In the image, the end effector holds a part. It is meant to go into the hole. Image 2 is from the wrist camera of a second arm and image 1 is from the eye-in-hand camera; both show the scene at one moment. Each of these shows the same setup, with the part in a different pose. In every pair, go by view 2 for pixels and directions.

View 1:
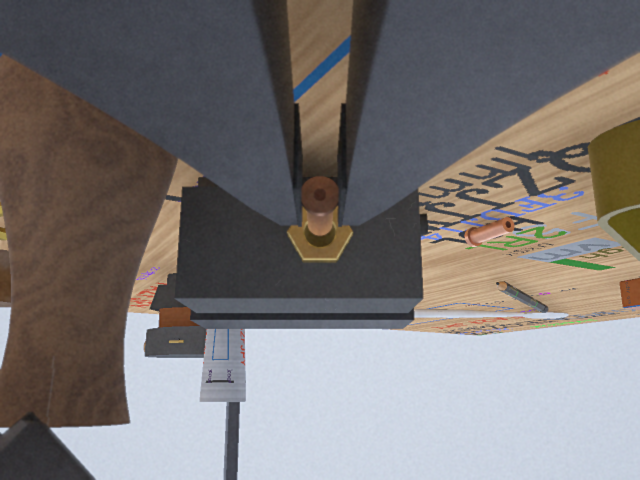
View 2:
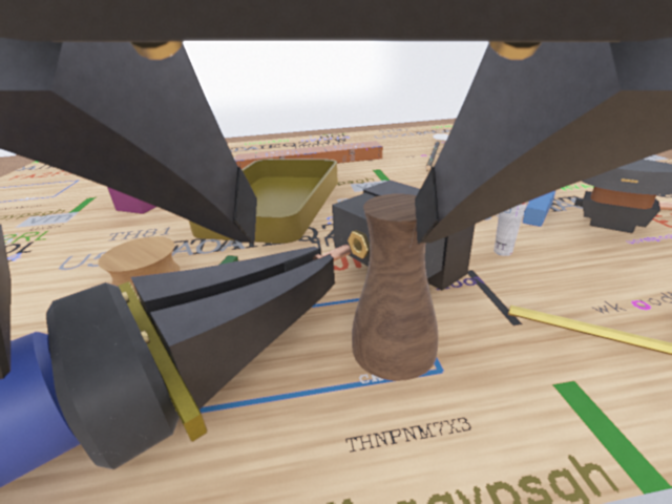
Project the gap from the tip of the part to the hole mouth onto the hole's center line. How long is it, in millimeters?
8 mm

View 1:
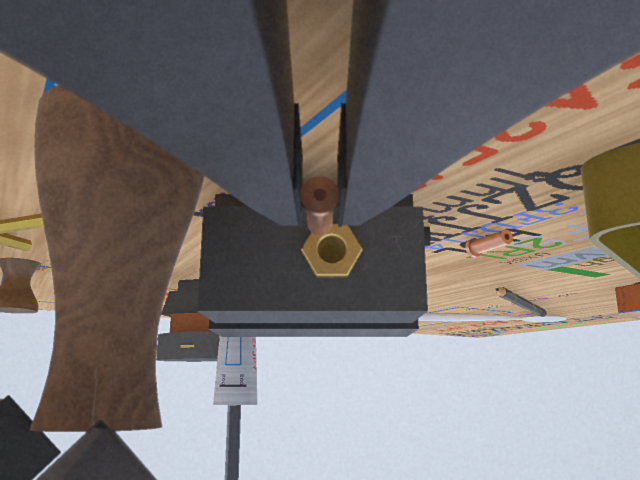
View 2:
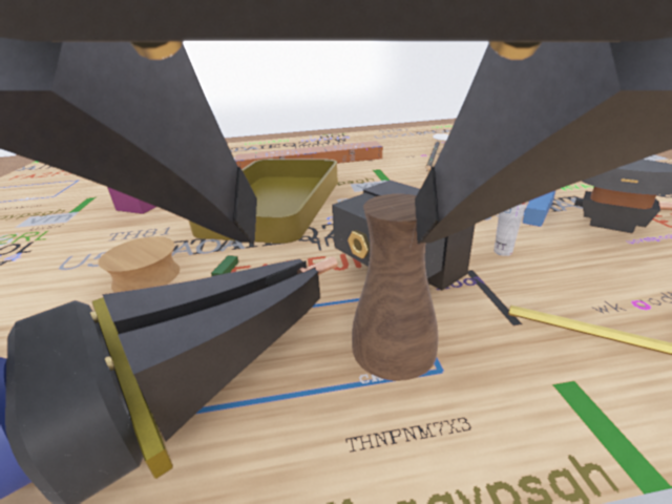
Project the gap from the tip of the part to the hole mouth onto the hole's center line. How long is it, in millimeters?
21 mm

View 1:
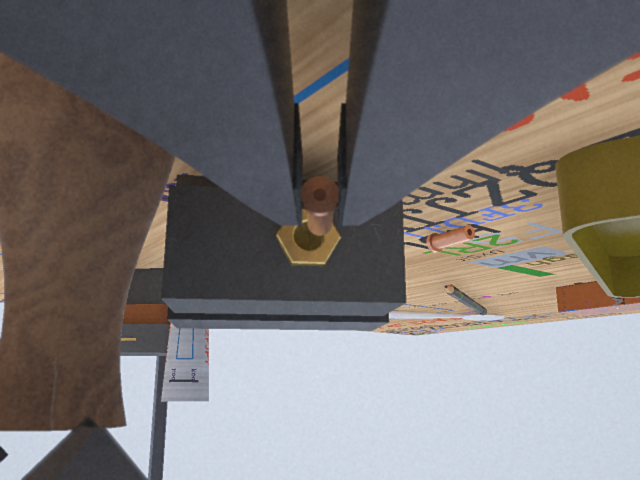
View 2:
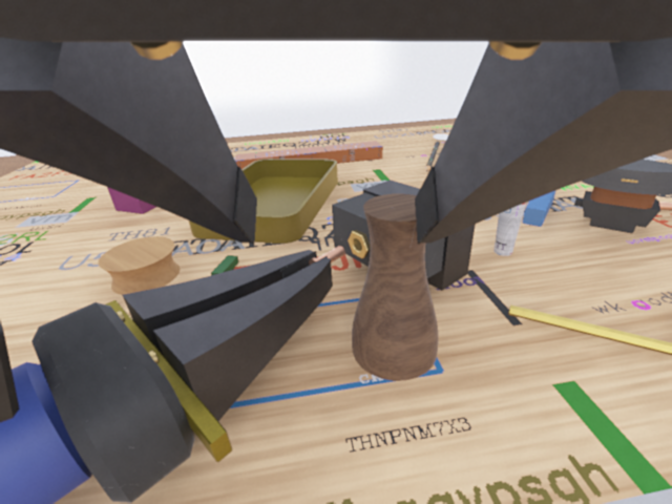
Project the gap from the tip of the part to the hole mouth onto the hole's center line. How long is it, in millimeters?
11 mm

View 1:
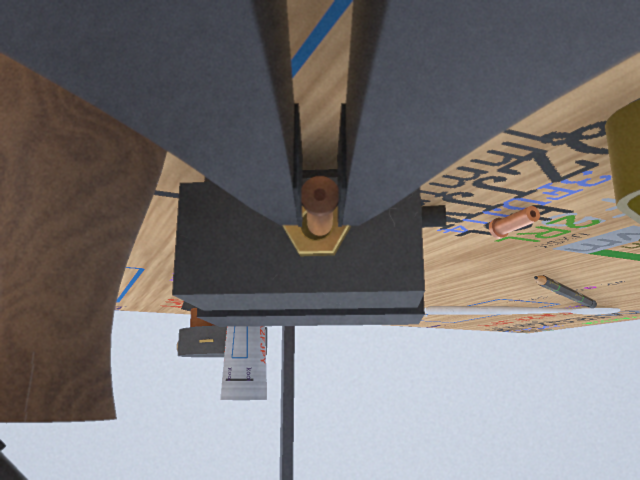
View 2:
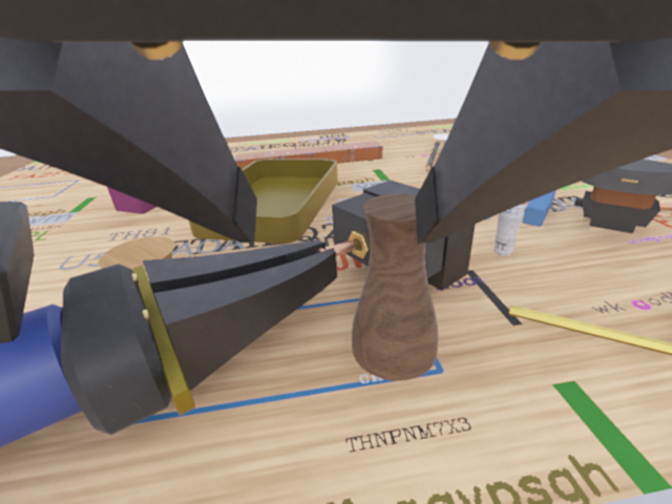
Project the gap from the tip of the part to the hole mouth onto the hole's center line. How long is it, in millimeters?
3 mm
